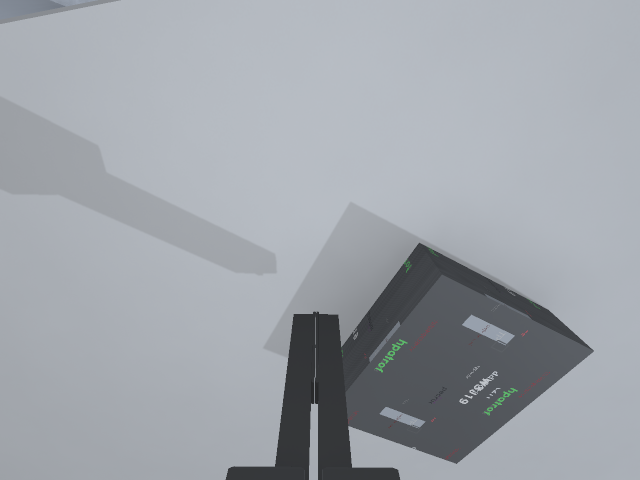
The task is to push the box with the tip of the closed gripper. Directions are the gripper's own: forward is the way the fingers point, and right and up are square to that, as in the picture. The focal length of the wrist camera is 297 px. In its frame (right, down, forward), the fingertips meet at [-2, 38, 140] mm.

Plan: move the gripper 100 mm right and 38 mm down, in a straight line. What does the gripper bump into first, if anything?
The box

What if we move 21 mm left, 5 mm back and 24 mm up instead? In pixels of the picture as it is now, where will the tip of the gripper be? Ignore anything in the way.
[266, 283]

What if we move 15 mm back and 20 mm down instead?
[314, 378]

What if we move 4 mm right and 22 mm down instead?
[324, 355]
